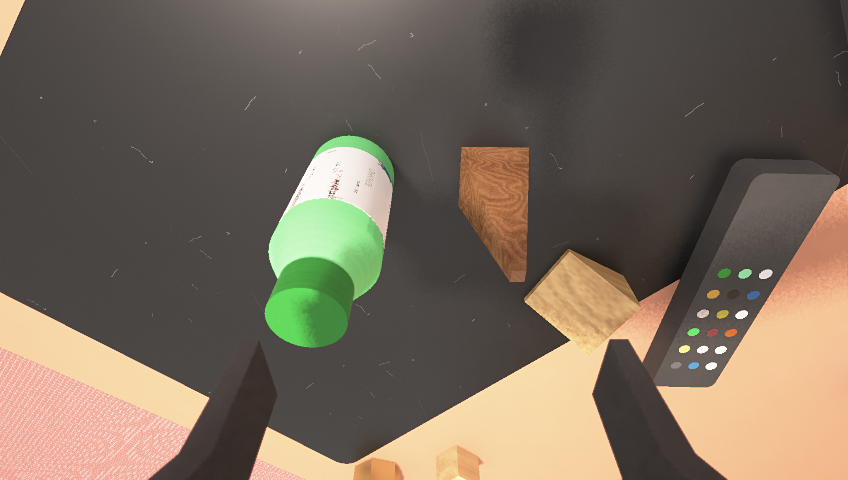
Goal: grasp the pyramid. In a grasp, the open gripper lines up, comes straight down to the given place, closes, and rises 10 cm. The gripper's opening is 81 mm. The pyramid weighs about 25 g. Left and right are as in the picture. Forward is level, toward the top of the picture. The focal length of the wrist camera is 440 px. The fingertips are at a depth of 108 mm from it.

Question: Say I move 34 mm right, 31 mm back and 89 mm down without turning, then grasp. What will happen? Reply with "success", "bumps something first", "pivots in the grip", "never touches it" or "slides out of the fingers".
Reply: success

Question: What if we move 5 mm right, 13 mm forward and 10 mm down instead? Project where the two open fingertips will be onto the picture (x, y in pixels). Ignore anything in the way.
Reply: (291, 303) and (620, 301)

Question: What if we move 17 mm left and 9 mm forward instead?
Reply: (190, 342) and (537, 341)

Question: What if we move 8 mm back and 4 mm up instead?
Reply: (271, 401) and (597, 401)

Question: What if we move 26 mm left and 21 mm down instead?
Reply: (199, 310) and (483, 308)

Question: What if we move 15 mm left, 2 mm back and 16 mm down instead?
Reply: (236, 328) and (526, 326)

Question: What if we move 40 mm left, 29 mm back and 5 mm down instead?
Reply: (159, 420) and (435, 420)

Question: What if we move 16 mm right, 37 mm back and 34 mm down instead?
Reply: (363, 360) and (591, 359)
